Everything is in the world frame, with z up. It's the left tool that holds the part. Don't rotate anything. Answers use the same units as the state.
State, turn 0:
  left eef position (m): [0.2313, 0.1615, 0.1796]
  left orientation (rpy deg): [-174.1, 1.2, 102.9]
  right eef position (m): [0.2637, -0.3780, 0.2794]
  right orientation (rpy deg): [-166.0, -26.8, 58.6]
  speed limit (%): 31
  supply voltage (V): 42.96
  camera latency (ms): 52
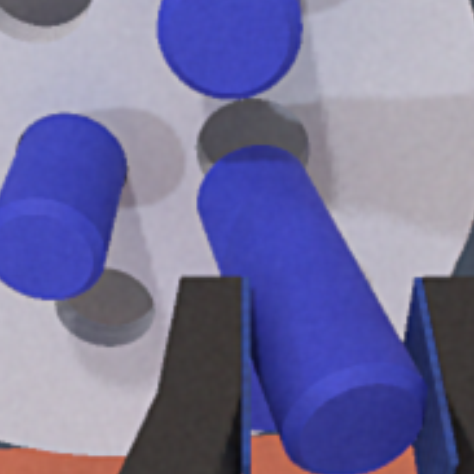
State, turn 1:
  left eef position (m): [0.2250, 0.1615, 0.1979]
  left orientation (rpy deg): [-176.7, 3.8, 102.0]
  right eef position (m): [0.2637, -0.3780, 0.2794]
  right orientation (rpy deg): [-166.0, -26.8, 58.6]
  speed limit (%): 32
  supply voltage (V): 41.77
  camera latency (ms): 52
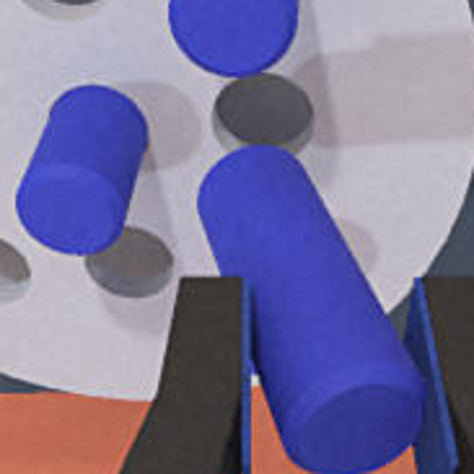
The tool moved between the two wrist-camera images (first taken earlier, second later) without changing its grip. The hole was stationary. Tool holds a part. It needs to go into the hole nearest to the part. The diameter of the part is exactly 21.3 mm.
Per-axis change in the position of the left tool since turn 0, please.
[-0.0063, 0.0000, 0.0183]

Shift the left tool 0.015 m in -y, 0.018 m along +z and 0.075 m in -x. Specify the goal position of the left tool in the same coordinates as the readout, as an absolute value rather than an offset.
[0.1500, 0.1465, 0.2159]
